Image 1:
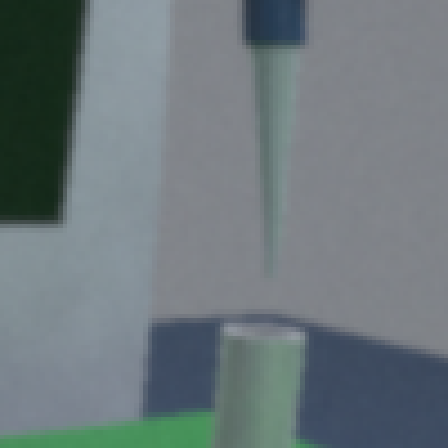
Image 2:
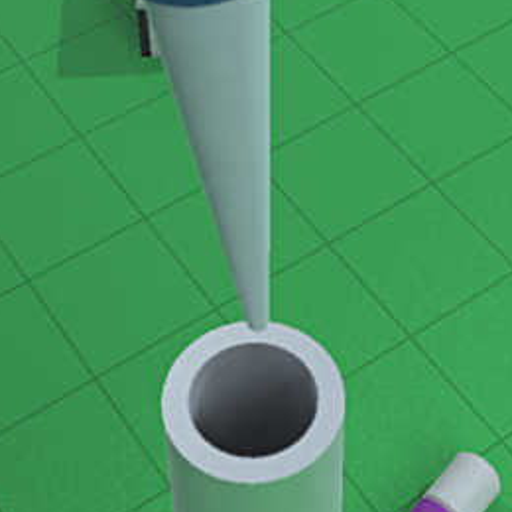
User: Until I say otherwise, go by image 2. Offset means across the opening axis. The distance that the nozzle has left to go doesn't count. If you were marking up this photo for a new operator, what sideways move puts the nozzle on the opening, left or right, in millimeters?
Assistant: Left, 0.7 mm
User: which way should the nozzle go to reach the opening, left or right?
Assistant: left
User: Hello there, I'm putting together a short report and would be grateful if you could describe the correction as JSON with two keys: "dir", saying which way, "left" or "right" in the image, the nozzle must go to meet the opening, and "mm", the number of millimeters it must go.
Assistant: {"dir": "left", "mm": 0.7}
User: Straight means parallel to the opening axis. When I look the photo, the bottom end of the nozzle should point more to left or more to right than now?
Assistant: left
